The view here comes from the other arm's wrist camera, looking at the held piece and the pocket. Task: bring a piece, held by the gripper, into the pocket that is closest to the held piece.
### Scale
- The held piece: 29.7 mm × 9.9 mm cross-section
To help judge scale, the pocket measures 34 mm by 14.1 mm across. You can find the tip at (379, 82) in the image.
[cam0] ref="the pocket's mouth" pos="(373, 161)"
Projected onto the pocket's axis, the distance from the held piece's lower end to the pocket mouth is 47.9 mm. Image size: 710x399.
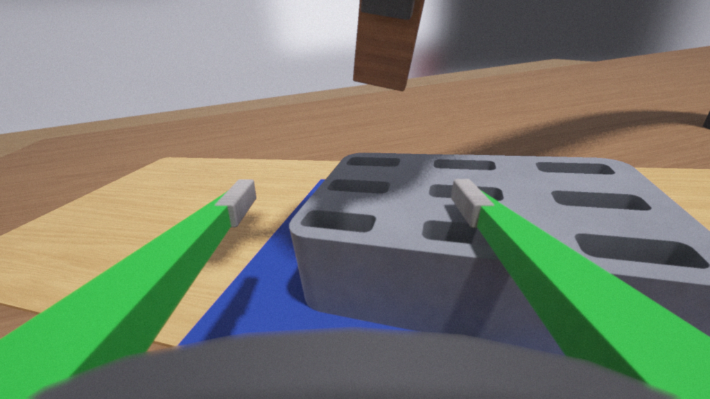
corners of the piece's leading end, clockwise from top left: (356, 74), (406, 84), (403, 92), (351, 81)
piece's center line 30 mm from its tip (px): (388, 24)
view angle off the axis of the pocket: 67.7 degrees
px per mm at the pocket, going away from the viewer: 0.6
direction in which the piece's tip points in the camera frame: [-0.07, 0.69, 0.72]
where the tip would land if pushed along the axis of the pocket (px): (382, 161)
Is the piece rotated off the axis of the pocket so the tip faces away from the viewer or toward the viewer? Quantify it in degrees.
away, 17.6 degrees
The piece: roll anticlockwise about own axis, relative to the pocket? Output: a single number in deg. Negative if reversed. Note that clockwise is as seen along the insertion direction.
0.0
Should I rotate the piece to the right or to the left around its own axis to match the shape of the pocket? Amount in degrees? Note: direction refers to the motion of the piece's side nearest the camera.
0.0 degrees
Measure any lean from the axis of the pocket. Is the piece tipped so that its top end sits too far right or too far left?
right
